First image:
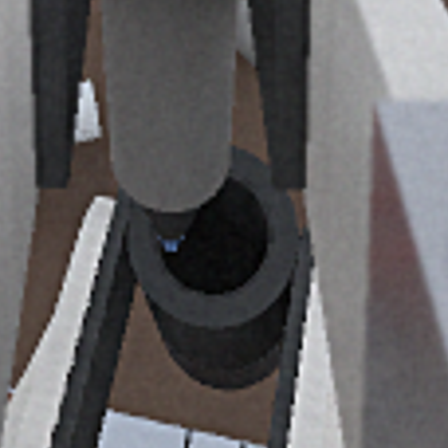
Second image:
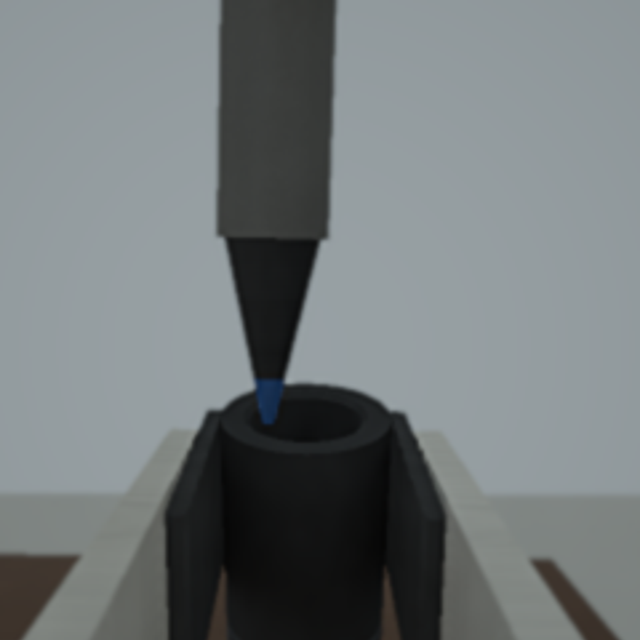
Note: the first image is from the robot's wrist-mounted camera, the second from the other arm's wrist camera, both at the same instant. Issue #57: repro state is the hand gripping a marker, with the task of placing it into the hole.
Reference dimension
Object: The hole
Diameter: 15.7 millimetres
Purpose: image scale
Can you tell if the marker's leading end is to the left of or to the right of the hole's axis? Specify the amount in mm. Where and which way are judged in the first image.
left, 6 mm
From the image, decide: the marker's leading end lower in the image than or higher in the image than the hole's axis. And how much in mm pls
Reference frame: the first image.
lower, 2 mm
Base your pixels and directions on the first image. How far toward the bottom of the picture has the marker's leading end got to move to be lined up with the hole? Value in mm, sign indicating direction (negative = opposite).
-2
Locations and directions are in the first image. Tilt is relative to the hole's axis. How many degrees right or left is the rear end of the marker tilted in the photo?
4° right.
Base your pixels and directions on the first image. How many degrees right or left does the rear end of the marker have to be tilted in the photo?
4° left.
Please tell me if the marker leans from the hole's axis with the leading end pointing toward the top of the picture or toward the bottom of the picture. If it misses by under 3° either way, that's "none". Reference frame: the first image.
down
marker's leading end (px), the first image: (170, 246)
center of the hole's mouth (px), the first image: (211, 230)
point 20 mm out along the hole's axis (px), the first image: (204, 188)
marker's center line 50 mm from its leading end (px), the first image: (169, 35)
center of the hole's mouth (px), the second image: (305, 415)
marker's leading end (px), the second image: (268, 422)
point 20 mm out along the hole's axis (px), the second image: (307, 275)
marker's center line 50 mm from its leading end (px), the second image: (277, 38)
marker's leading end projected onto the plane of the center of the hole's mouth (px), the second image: (268, 424)
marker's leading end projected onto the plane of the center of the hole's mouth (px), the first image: (170, 247)
